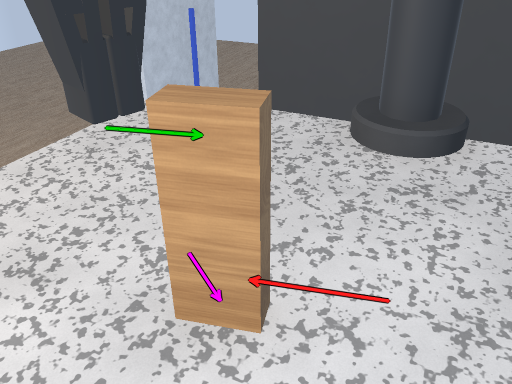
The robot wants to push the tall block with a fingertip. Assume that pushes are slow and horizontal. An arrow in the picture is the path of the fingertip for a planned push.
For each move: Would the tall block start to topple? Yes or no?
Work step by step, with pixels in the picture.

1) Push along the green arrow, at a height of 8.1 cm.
Center of mass: (217, 218)
Path: (106, 127) to (200, 135)
The push is 8.1 cm up, and the edge of the base is 1.9 cm past the center of mass.
Tipping takes table friction over about 0.2, and most tables have more.
Answer: Yes
